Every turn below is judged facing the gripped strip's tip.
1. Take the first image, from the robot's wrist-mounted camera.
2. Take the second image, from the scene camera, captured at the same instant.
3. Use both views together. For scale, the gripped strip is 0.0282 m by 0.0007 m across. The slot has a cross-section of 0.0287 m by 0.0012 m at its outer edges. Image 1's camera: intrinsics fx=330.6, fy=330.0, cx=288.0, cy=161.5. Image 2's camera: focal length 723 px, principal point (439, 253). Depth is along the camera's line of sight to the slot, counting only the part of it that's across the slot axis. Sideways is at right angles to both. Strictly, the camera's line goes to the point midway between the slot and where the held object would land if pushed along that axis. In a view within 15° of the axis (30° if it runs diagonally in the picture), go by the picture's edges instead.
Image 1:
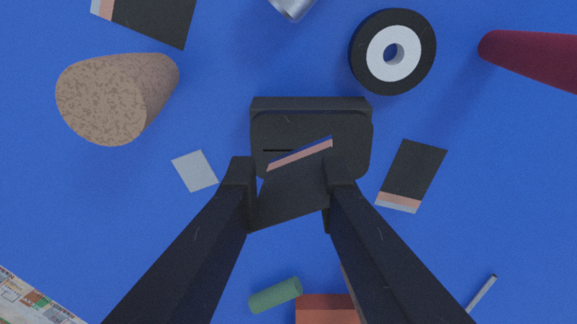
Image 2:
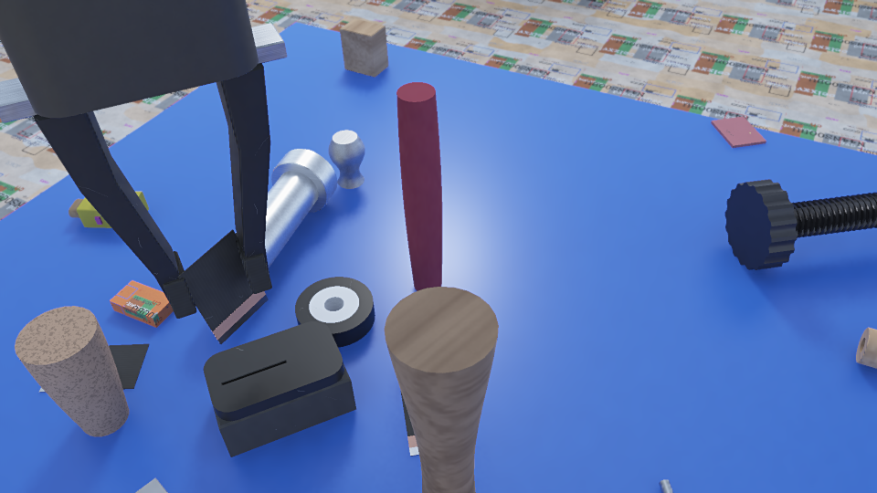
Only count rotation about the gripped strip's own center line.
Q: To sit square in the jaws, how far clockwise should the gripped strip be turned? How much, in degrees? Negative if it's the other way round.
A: -28.0
